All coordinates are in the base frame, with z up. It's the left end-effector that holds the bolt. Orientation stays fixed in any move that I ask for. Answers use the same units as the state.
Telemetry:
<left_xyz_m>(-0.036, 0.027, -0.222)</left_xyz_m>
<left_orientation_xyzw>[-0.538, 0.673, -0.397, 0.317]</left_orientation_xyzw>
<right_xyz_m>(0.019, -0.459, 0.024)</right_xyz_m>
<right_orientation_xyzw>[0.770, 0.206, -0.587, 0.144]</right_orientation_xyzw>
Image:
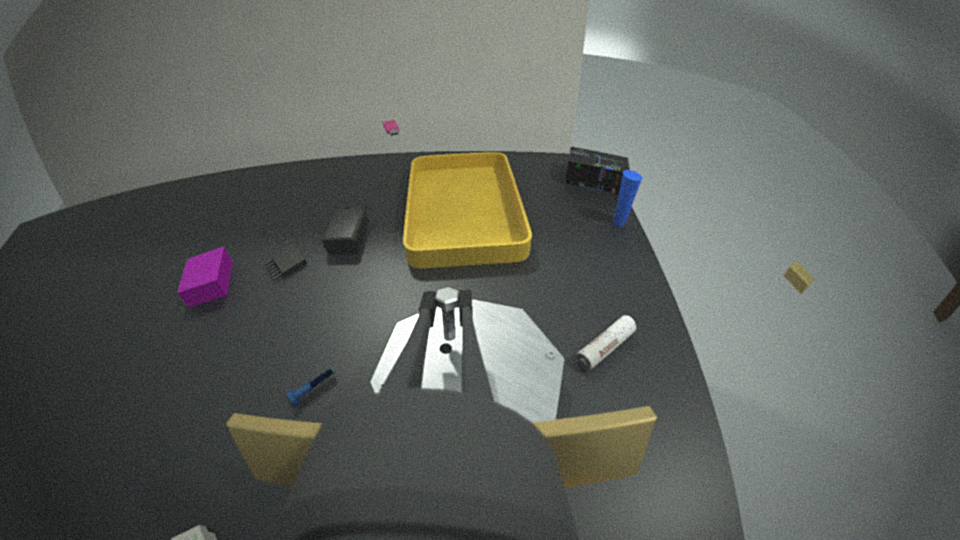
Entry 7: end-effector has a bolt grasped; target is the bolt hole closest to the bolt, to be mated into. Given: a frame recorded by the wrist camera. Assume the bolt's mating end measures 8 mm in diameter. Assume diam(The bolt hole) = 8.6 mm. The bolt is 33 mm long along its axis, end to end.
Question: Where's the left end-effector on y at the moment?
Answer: 0.027

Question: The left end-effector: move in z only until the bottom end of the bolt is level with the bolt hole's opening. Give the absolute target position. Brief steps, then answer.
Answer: Now at (-0.036, 0.027, -0.222)
Move by (0.000, 0.000, -0.009)
x: -0.036 + 0.000 = -0.036
y: 0.027 + 0.000 = 0.027
z: -0.222 - 0.009 = -0.231
Final answer: (-0.036, 0.027, -0.231)

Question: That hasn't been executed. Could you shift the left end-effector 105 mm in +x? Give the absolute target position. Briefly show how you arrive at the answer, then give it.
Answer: Now at (-0.036, 0.027, -0.222)
Move by (0.105, 0.000, 0.000)
x: -0.036 + 0.105 = 0.069
y: 0.027 + 0.000 = 0.027
z: -0.222 + 0.000 = -0.222
Final answer: (0.069, 0.027, -0.222)
